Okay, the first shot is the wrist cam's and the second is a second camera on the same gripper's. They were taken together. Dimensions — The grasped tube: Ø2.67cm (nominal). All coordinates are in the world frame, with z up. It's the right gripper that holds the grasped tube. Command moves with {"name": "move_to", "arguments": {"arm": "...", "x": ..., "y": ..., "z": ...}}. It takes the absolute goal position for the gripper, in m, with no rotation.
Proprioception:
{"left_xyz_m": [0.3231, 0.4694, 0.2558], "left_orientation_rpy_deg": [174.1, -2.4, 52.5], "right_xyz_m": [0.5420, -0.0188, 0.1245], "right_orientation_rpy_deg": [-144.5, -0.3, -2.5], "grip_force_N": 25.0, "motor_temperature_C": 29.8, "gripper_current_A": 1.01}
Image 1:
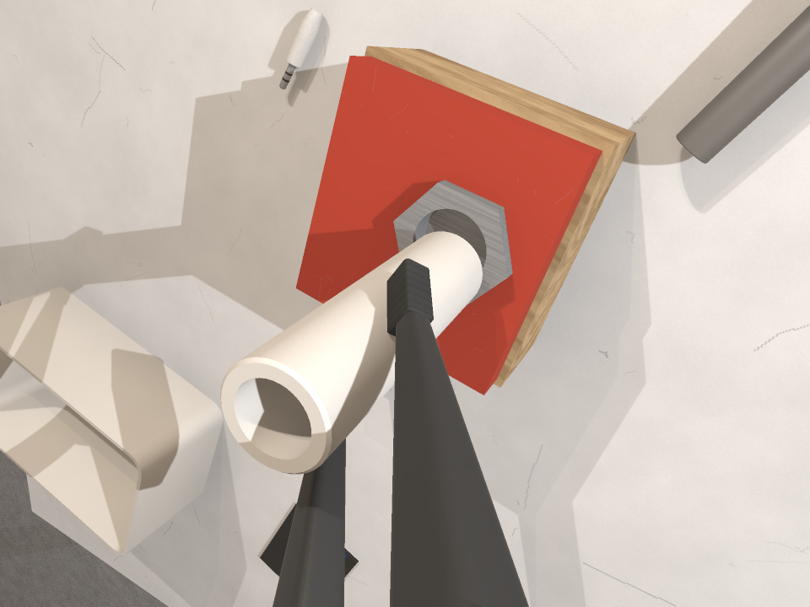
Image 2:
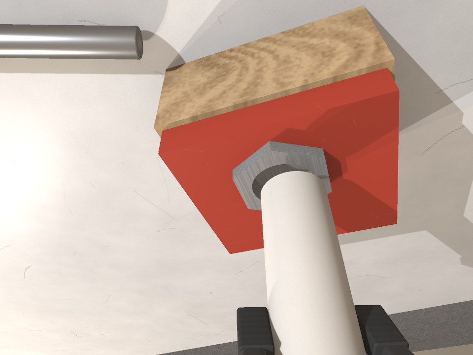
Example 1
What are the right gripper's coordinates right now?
[0.5420, -0.0188, 0.1245]
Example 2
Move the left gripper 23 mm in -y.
{"name": "move_to", "arguments": {"arm": "left", "x": 0.3231, "y": 0.4464, "z": 0.2558}}
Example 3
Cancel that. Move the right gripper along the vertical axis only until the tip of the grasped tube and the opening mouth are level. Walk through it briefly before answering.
Now at [0.5420, -0.0188, 0.1245]
Move by [0.0000, 0.0000, -0.0087]
x: 0.5420 + 0.0000 = 0.5420
y: -0.0188 + 0.0000 = -0.0188
z: 0.1245 - 0.0087 = 0.1158
=> {"name": "move_to", "arguments": {"arm": "right", "x": 0.5420, "y": -0.0188, "z": 0.1158}}
